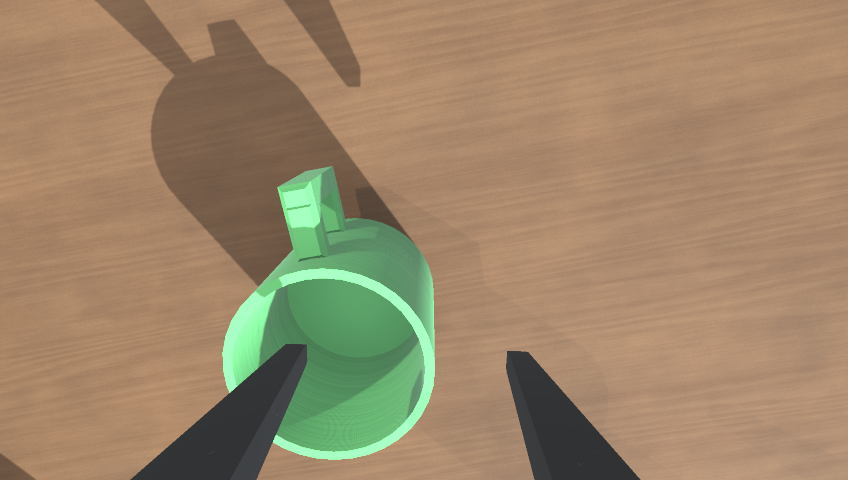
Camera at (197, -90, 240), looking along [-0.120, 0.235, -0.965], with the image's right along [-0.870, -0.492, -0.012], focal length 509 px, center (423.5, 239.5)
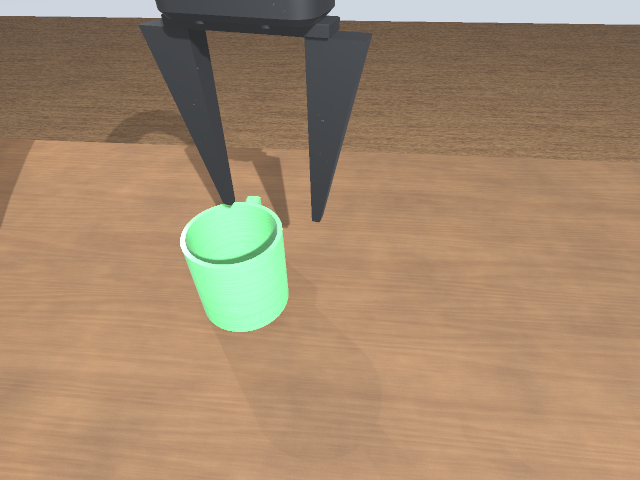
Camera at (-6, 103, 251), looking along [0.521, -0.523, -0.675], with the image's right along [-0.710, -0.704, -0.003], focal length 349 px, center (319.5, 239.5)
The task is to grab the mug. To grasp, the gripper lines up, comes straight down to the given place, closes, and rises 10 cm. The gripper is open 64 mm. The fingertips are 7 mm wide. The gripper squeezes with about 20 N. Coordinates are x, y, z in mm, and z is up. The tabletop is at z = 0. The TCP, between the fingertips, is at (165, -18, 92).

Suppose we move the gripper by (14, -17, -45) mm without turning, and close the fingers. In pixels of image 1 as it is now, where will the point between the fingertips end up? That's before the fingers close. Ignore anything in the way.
(402, 249)

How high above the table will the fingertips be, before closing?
47 mm

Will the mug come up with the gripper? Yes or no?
No

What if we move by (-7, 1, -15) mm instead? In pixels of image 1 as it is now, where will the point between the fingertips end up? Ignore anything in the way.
(423, 345)
